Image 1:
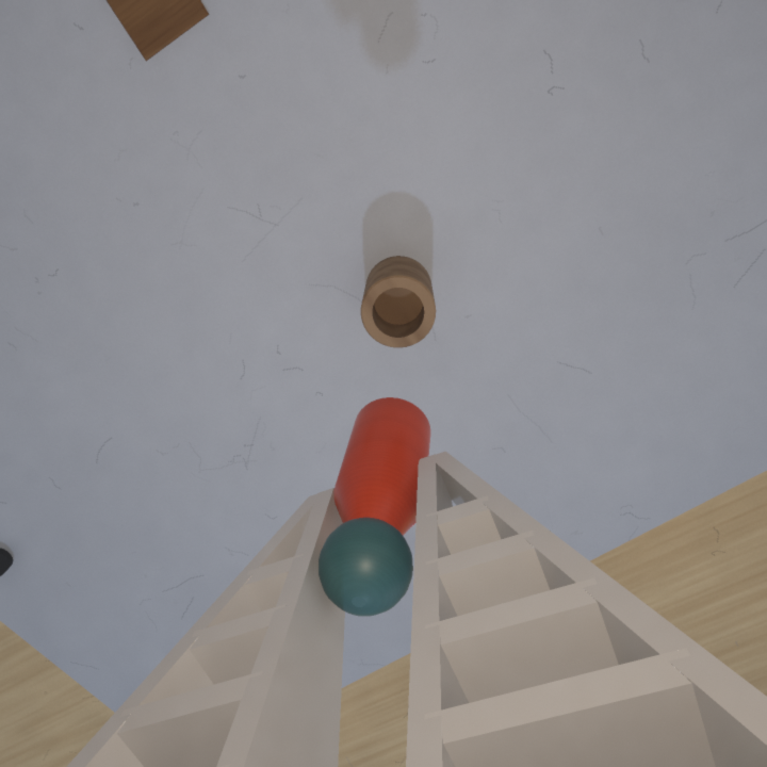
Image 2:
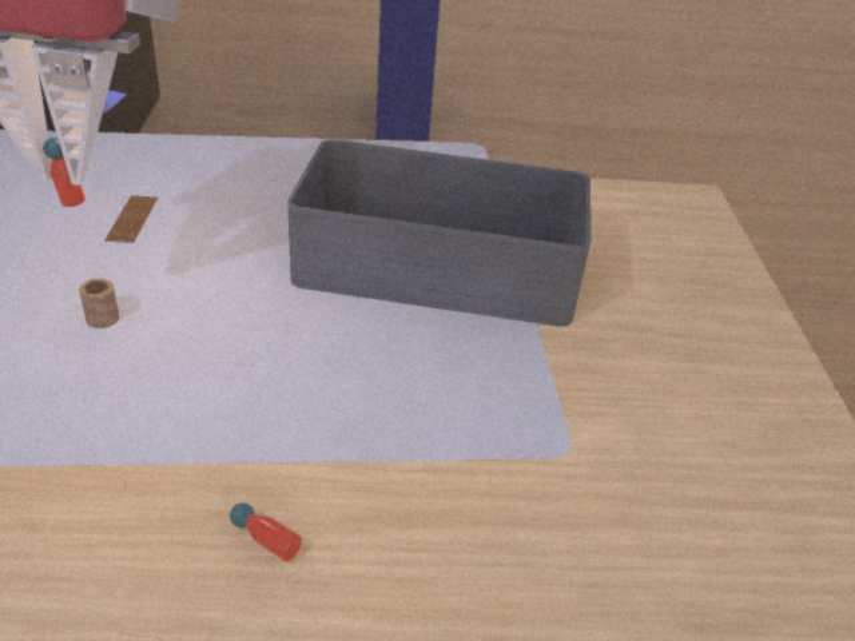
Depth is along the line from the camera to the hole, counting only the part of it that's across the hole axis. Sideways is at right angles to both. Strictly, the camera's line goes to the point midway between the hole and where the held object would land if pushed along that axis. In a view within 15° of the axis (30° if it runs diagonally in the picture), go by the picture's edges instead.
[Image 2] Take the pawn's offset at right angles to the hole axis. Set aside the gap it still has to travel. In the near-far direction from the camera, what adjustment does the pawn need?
Move it farther from the camera.

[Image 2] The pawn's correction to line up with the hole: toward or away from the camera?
Away

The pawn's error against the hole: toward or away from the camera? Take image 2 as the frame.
Toward

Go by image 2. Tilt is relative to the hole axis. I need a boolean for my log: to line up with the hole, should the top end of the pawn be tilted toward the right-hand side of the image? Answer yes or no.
yes

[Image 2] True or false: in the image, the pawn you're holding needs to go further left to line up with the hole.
False
